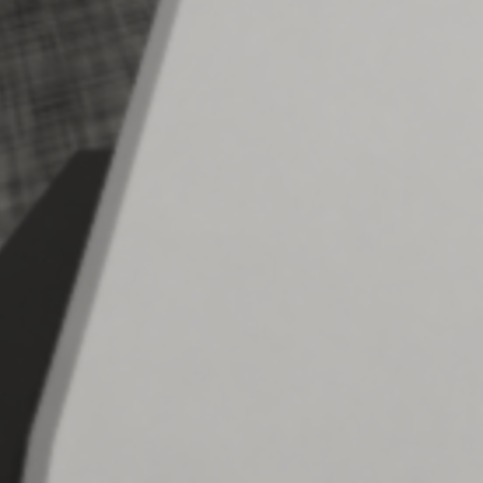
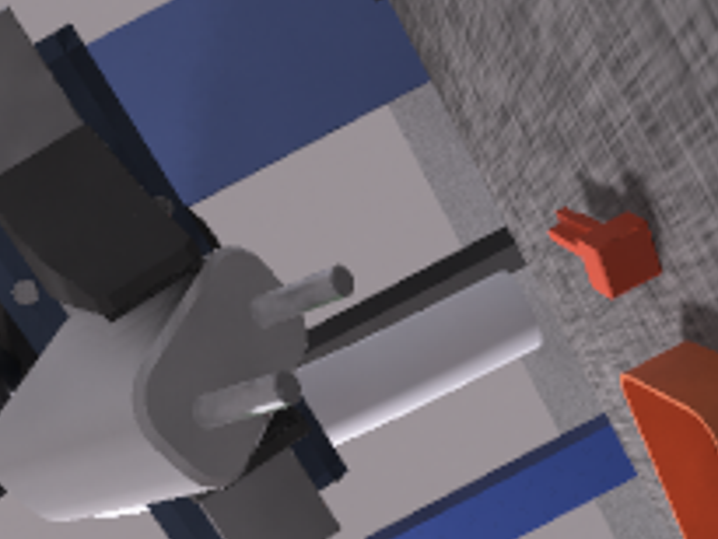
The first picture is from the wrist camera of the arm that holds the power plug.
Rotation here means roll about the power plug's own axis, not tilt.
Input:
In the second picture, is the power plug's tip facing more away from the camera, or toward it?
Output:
Toward
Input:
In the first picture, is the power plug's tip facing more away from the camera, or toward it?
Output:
Away
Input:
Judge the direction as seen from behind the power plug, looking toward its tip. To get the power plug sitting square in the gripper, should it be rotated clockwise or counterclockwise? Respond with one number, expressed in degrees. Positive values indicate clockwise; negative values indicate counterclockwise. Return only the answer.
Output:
-15
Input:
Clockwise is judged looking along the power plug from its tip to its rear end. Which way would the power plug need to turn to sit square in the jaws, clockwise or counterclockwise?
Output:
Clockwise
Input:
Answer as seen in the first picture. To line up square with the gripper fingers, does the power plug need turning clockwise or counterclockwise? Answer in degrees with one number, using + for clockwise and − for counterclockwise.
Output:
-15
